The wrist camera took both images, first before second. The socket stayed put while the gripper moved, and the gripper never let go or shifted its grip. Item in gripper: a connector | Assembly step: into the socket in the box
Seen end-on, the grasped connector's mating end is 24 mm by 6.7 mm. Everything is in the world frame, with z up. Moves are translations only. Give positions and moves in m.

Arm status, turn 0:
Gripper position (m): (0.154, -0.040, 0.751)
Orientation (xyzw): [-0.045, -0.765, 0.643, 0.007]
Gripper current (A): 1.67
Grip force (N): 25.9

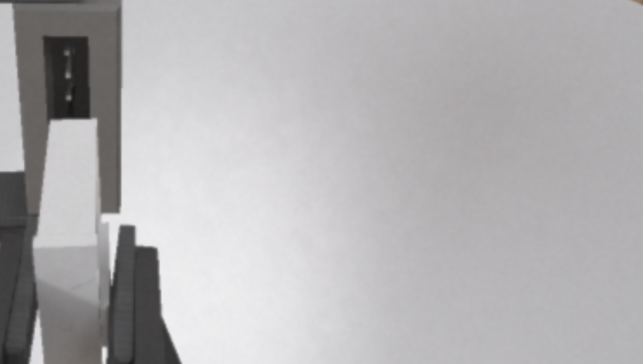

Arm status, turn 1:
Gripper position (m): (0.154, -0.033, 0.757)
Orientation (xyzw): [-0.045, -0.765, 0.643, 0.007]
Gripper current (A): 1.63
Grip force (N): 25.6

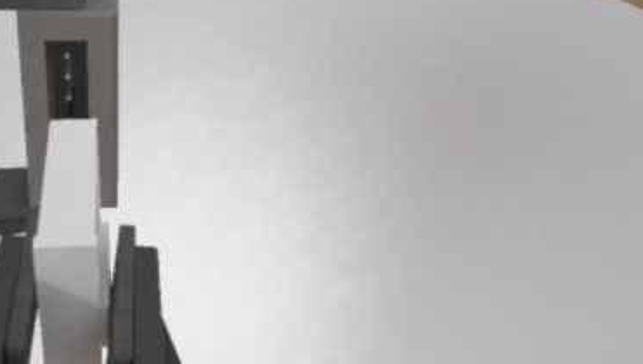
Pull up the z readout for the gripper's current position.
0.757
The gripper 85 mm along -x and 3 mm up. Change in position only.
(-0.085, 0.000, 0.003)
